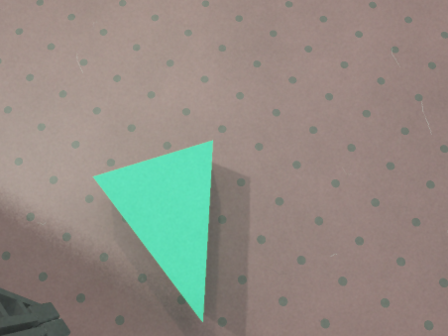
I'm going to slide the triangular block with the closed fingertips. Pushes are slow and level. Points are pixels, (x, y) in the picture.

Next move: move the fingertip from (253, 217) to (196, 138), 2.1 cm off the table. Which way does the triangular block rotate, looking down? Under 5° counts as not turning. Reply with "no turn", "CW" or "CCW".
CCW
